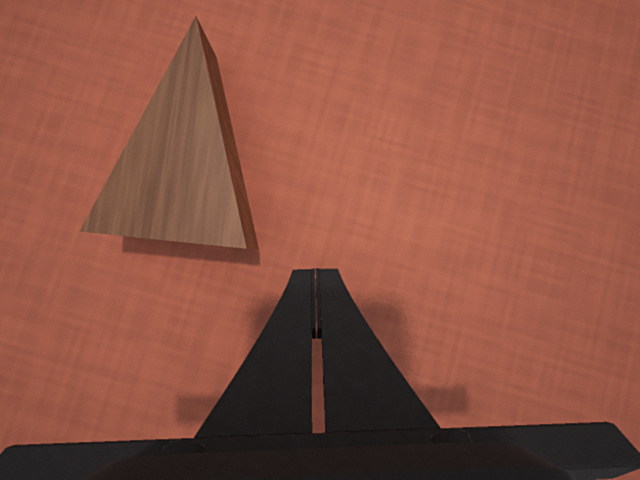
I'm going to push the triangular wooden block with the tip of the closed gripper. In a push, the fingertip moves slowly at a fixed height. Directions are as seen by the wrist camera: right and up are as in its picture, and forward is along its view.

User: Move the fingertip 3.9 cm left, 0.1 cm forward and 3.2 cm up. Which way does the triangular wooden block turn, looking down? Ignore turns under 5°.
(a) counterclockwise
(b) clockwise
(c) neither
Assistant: b

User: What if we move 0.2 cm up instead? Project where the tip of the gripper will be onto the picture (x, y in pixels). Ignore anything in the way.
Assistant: [315, 267]

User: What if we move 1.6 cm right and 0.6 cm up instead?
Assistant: [361, 255]

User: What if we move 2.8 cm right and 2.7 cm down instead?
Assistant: [397, 350]
